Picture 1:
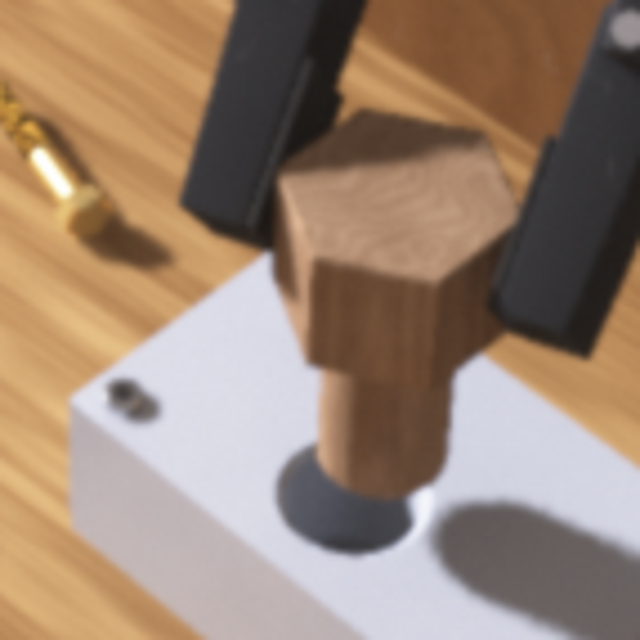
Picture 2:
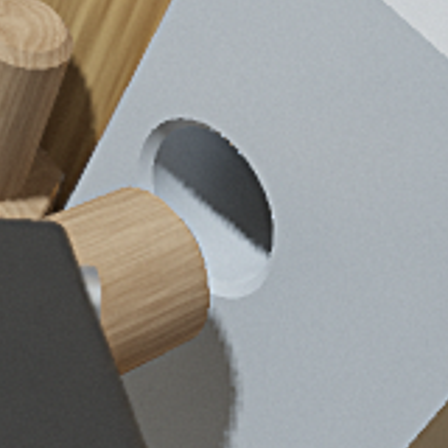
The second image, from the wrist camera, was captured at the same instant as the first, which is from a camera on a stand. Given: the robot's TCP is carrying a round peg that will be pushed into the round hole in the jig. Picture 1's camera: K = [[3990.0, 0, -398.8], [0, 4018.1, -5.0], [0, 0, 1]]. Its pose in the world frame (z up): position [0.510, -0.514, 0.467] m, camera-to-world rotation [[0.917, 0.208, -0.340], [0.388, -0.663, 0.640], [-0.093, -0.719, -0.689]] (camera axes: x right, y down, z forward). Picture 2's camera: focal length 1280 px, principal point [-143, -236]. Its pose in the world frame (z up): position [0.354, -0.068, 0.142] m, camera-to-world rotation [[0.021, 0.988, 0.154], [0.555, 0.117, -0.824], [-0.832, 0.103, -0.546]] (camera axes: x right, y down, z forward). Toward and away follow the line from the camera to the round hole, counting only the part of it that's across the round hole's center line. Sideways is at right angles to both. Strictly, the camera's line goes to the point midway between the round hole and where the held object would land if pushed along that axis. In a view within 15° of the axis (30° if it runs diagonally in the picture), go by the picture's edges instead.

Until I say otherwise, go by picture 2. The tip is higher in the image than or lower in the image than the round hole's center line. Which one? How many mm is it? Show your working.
Tip at [161, 259], round hole at [202, 206]
Gap along the axis ≈ 8.4 mm
Pushed straight in, it lands at [210, 237]
Its miss has a component of 31.0 px down in the image
Scale that way ≈ 9.06 px/mm
Offset = 31.0 / 9.06 = 3.4 mm
Answer: lower, 3.4 mm
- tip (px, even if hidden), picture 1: [382, 456]
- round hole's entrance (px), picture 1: [352, 495]
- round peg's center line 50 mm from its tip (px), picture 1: [398, 204]
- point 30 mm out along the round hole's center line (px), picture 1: [361, 351]
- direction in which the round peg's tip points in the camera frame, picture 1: [0.09, 0.72, 0.69]
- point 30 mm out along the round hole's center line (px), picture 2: [12, 287]
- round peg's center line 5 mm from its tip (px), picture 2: [130, 273]
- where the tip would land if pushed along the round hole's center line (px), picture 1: [379, 495]
